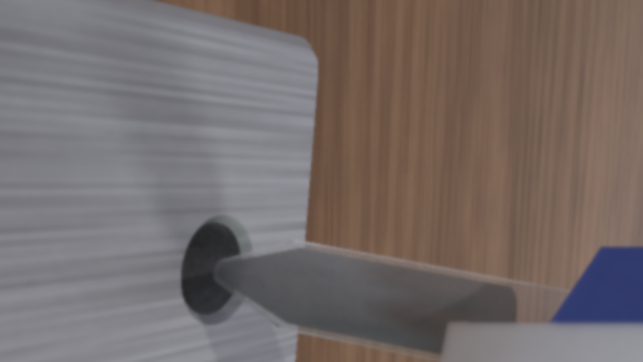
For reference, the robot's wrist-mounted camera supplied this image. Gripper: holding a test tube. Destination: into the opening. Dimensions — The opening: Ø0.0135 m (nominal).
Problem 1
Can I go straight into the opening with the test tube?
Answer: Yes. It's lined up and straight, so push it straight in.
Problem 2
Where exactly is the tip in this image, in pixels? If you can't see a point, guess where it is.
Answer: (219, 271)
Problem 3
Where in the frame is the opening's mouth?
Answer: (218, 270)
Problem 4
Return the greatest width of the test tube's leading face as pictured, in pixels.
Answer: 22 px
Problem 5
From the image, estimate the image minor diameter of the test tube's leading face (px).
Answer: 13 px
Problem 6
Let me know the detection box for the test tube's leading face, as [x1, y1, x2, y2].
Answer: [213, 260, 226, 282]
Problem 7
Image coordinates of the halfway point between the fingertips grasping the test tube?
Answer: (622, 334)
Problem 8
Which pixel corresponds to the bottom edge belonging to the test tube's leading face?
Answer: (217, 282)
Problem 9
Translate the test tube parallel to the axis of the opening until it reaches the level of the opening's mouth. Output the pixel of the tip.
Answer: (218, 271)
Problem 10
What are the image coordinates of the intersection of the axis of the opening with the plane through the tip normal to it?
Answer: (220, 270)
